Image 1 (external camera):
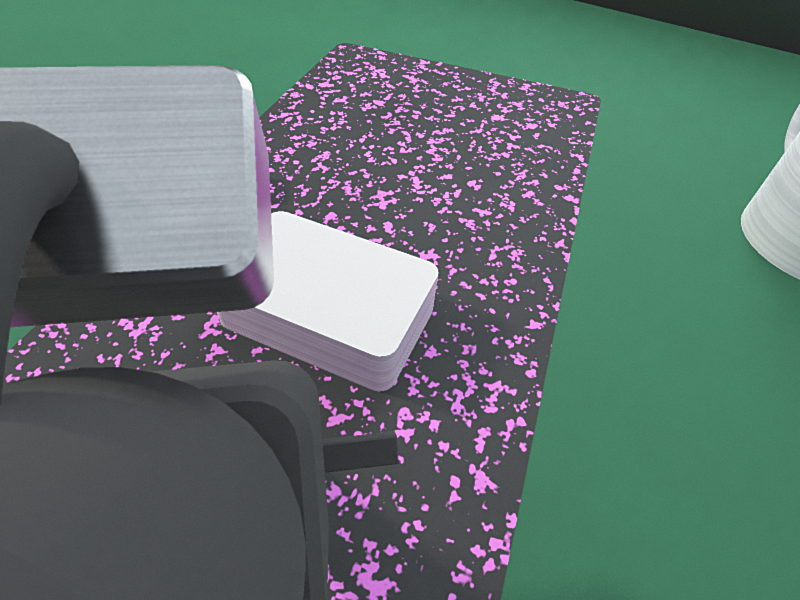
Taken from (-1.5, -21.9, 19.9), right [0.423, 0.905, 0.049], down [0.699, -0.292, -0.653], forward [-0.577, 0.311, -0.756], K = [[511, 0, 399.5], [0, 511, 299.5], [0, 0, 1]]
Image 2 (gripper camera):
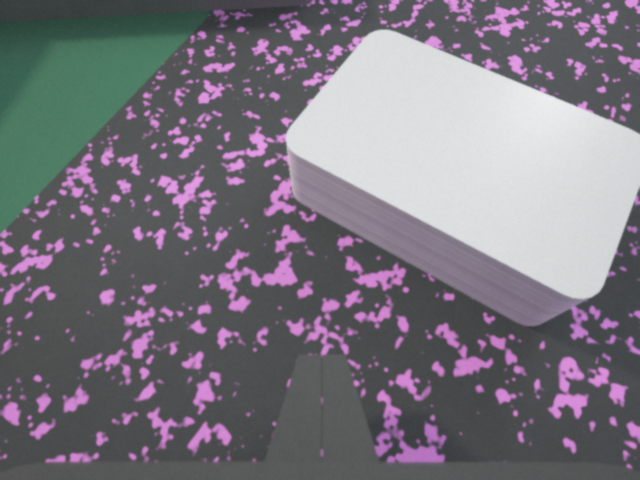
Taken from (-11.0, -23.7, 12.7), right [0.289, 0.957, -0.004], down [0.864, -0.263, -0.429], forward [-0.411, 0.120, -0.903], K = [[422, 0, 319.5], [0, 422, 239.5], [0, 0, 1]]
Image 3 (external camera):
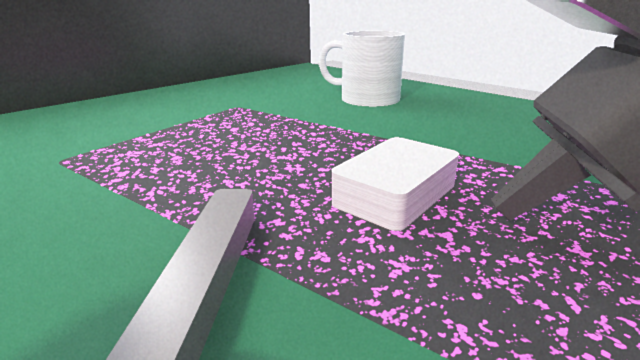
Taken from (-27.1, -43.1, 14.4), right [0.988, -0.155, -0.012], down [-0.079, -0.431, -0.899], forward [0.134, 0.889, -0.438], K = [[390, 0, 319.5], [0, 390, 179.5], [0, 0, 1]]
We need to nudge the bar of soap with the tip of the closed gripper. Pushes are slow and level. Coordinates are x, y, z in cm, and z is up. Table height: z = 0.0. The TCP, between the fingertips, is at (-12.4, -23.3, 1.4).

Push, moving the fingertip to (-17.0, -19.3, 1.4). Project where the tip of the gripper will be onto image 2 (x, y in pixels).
(402, 191)

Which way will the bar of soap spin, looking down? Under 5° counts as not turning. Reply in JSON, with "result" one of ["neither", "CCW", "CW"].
{"result": "CW"}
